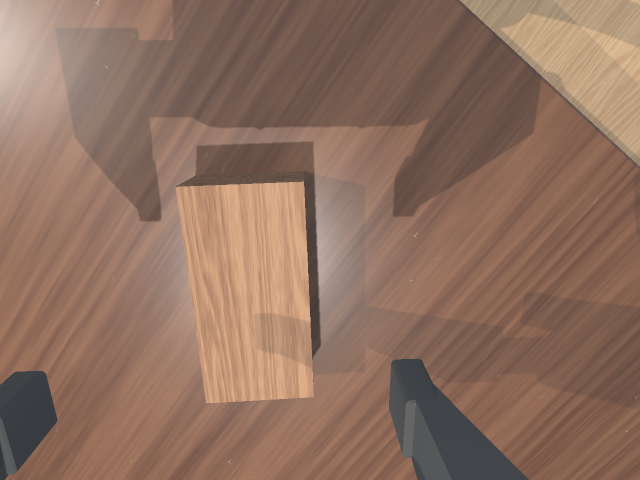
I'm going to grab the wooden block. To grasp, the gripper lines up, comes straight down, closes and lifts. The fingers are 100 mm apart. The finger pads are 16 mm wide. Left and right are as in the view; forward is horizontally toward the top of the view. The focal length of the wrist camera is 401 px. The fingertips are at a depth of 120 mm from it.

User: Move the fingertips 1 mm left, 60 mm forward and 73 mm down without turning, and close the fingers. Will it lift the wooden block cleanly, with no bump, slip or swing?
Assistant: No

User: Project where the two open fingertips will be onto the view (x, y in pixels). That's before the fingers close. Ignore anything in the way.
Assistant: [125, 162] and [359, 159]

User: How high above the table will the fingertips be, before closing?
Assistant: 24 mm

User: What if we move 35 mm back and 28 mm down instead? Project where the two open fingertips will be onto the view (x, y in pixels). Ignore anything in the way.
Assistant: [113, 422] and [370, 413]

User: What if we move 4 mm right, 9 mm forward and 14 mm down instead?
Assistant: [84, 343] and [393, 334]
